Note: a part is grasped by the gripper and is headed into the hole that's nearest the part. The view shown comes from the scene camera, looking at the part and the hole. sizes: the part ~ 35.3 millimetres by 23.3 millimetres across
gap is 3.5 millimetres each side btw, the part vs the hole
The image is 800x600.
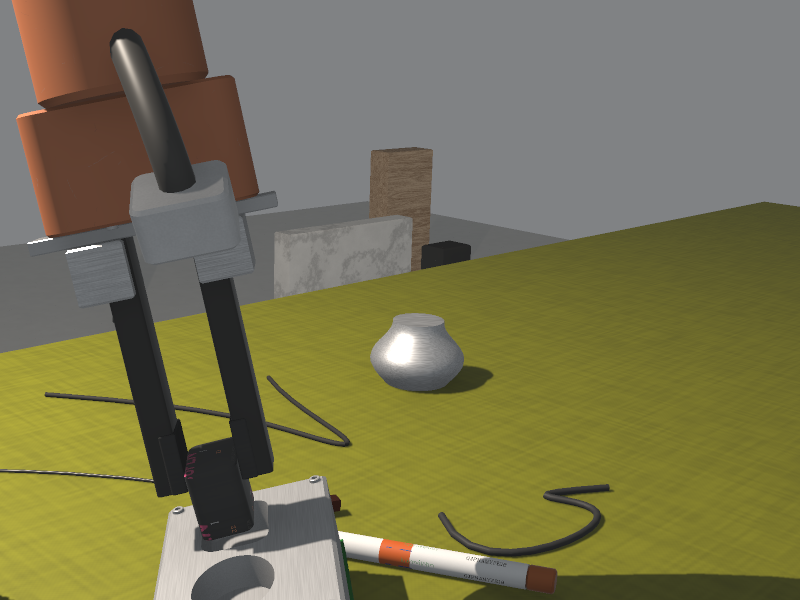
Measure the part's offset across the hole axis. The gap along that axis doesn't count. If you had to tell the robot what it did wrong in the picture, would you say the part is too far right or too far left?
I'd say it's too far left.
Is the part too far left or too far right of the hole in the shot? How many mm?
Left, 2 mm
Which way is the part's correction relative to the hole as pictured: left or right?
Right
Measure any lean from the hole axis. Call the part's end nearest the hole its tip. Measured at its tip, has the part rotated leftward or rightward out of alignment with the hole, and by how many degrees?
Rightward, 2°
